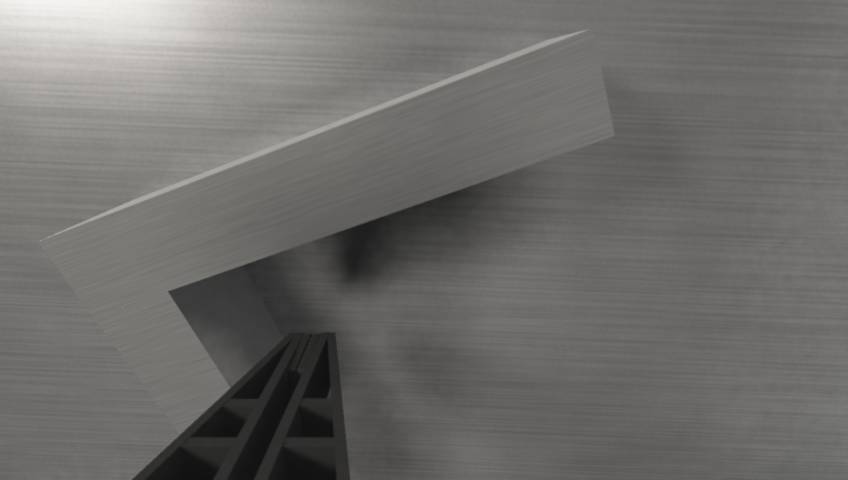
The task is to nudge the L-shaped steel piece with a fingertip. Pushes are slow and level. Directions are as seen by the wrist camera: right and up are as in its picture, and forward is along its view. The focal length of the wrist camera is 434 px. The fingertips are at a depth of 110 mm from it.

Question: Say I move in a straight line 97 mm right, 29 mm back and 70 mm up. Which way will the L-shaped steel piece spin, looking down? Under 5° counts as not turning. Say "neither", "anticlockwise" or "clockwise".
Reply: neither

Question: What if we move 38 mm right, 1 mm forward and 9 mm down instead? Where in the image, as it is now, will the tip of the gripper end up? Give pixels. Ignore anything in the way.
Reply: (464, 388)

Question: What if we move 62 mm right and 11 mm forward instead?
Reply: (545, 344)
